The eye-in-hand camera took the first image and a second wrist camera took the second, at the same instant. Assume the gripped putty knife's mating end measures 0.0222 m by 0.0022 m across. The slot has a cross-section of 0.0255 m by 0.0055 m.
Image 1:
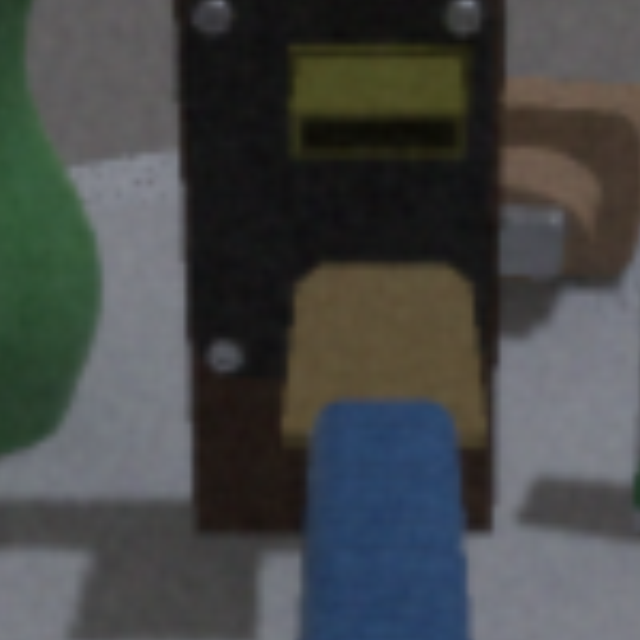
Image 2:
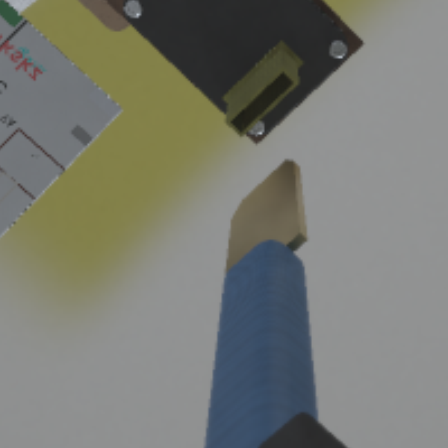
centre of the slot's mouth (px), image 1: [378, 134]
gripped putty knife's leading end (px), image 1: [383, 268]
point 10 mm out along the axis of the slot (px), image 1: [377, 154]
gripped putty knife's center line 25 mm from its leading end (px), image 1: [383, 347]
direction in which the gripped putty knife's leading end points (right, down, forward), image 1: [0.00, -0.37, 0.93]
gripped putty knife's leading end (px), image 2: [265, 181]
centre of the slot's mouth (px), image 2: [261, 102]
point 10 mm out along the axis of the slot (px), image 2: [261, 110]
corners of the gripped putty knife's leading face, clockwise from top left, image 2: [242, 200], [286, 159], [289, 161], [245, 202]
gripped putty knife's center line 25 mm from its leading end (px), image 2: [264, 221]

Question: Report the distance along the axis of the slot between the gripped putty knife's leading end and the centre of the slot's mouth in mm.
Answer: Hard to tell at this size: roughly 42 to 69 mm. A closer look would settle it.
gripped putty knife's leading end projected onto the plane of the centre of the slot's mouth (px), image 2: [266, 110]
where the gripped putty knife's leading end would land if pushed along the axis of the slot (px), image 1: [383, 115]

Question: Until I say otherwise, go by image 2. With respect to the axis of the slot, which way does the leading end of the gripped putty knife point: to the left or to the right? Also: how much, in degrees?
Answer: 0°

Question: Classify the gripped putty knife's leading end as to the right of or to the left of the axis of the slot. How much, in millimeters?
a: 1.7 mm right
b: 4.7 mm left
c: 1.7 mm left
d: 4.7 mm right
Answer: a

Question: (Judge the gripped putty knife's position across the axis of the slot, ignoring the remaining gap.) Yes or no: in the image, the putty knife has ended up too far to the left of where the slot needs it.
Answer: No

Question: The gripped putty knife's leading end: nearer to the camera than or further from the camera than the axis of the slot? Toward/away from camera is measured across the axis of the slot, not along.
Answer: further

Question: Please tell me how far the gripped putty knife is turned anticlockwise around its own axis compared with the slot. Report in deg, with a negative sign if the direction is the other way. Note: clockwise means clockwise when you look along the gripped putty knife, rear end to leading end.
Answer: 0
